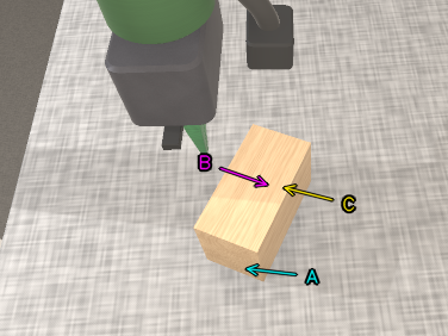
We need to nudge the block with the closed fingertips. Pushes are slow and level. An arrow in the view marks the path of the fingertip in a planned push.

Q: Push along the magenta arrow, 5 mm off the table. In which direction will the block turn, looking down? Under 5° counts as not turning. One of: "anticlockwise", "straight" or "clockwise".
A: clockwise
